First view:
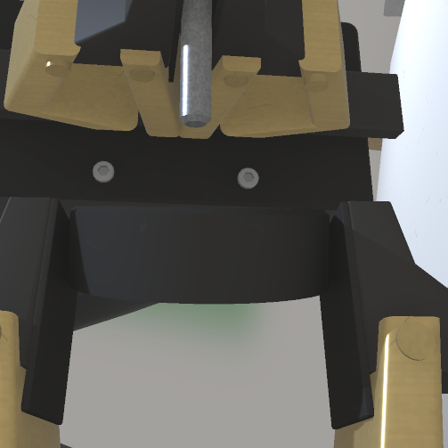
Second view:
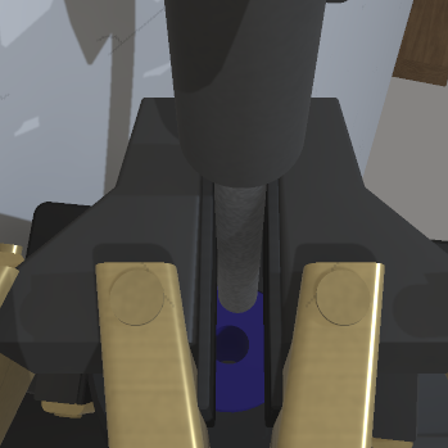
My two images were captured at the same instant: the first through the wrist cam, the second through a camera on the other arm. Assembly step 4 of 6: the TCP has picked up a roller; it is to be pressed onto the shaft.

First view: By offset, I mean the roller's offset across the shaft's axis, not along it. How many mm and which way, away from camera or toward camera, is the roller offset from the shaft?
2.8 mm away from the camera.
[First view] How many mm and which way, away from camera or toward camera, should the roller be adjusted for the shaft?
2.8 mm toward the camera.
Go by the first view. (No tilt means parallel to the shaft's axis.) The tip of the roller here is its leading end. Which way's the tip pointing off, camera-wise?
Toward the camera.
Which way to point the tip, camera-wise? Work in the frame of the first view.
Away from the camera.
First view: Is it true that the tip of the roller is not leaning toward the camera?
No
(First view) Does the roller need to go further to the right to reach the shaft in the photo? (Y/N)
N
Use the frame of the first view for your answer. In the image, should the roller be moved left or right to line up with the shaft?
Left
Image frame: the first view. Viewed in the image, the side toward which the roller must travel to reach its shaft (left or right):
Left
